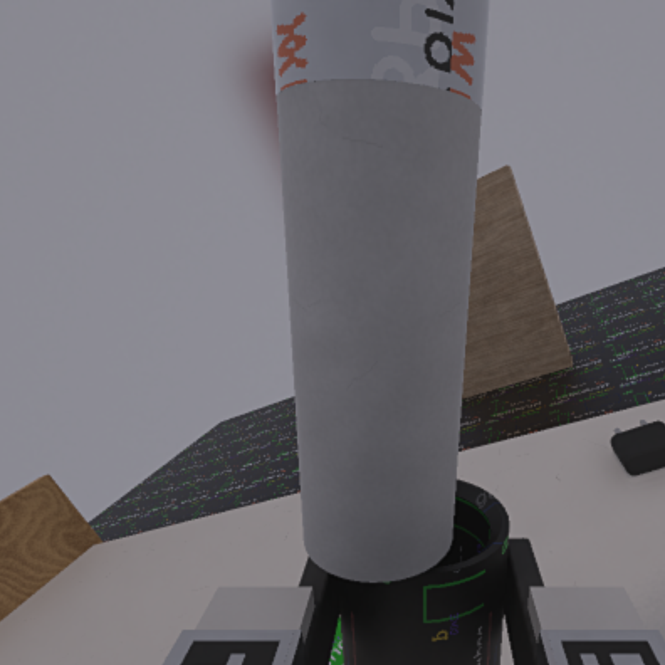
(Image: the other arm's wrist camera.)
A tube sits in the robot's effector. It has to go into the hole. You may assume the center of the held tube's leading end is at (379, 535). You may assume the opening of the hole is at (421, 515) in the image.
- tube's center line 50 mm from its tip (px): (380, 230)
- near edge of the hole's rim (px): (425, 560)
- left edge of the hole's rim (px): (352, 518)
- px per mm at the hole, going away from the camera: 2.9
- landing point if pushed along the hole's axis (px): (379, 538)
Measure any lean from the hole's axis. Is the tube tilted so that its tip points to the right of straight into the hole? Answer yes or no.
no
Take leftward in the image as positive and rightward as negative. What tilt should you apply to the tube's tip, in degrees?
-2.1°
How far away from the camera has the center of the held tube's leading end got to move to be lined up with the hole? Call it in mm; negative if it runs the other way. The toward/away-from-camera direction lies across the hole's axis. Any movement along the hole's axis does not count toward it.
6.8
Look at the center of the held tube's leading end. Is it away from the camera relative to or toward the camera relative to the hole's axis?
toward
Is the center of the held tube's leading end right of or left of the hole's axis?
left
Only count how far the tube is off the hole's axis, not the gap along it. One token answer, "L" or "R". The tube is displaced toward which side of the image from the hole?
L
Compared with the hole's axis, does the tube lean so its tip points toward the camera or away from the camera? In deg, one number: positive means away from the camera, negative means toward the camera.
1.3
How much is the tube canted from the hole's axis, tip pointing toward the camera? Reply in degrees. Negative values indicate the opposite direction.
-1.3
